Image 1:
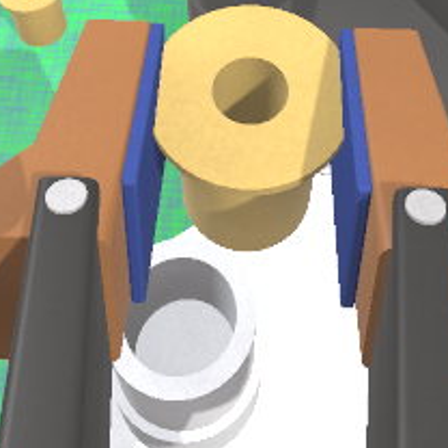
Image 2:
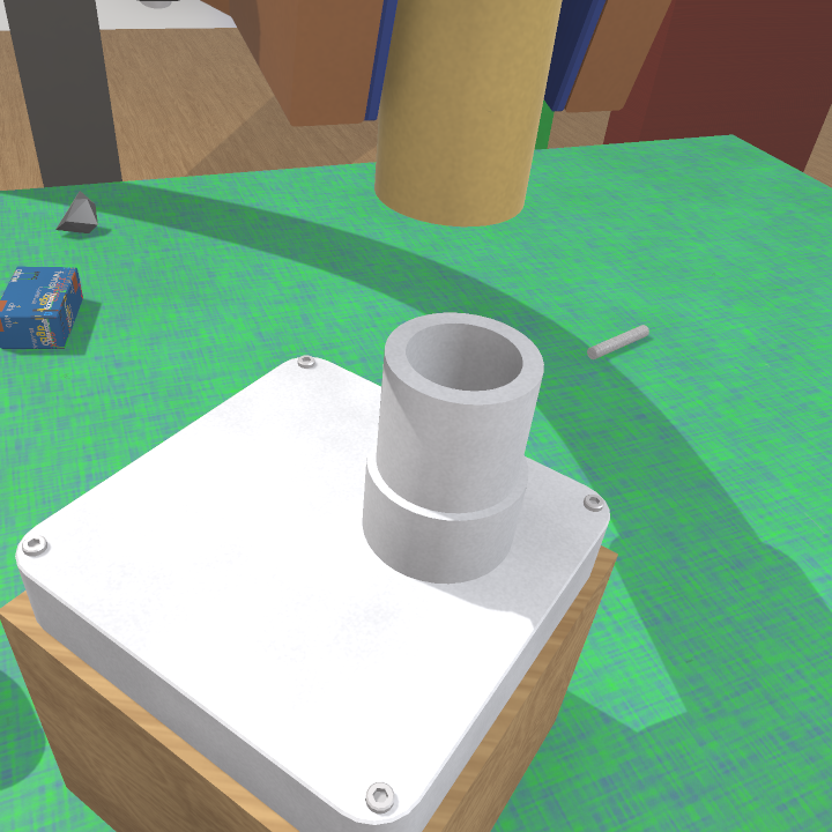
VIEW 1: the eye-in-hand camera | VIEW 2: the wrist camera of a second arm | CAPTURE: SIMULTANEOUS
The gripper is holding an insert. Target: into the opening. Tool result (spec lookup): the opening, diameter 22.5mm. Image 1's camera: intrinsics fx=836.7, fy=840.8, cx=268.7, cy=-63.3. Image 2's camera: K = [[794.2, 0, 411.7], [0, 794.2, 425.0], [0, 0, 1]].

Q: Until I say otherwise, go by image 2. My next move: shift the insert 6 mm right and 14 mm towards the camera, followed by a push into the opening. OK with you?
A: Not yet. That move goes the wrong way. Move the insert 6 mm right and 14 mm away from the camera. Then guide it straight in.

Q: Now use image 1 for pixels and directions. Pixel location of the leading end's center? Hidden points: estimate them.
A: (247, 187)

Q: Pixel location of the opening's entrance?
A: (180, 314)

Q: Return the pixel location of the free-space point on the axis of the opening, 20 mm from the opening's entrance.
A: (175, 279)

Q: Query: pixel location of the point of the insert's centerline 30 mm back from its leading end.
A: (250, 98)

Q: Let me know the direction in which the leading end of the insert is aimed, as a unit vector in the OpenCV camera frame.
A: [-0.03, 0.65, 0.76]

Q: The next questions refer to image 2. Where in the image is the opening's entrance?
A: (464, 355)

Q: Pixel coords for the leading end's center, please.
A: (449, 192)

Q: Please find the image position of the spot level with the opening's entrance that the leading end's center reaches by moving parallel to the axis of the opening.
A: (424, 396)

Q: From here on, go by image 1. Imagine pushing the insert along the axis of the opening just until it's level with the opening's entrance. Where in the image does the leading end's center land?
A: (244, 266)
